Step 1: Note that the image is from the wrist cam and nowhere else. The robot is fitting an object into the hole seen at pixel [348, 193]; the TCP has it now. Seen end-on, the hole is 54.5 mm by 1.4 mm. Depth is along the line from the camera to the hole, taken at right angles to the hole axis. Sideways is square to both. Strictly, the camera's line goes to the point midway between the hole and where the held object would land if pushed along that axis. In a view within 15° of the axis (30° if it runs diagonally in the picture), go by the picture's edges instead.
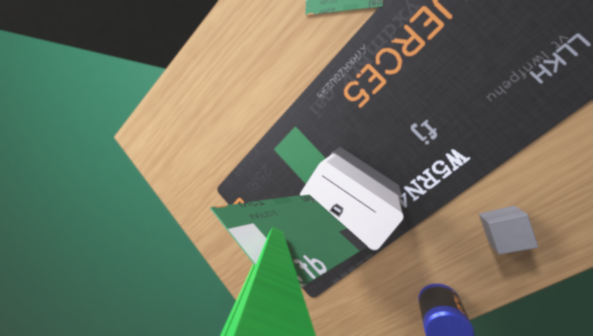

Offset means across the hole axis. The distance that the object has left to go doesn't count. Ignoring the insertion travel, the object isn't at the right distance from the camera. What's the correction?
Bring it closer to the camera.
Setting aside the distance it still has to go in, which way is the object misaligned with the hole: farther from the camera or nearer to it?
Farther
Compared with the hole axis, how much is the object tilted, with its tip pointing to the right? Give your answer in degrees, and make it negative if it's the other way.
+21
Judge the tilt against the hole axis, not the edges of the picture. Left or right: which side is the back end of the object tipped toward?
Left
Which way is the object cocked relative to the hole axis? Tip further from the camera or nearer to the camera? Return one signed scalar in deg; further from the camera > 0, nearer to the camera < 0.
+1
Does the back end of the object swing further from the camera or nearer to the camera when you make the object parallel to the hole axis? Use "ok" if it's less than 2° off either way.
ok
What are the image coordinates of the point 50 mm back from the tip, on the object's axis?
[292, 232]
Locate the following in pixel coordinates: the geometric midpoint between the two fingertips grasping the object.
[271, 237]
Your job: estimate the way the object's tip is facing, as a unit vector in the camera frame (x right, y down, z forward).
[0.59, 0.01, 0.81]
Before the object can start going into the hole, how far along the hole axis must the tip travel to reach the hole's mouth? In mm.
Unclear at this size: roughly 35 to 59 mm. A closer look would settle it.
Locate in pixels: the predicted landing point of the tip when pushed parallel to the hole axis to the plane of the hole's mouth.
[345, 199]
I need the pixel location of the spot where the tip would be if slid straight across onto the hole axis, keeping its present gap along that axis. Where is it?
[340, 211]
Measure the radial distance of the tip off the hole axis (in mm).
6 mm
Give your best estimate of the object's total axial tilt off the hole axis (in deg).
21°
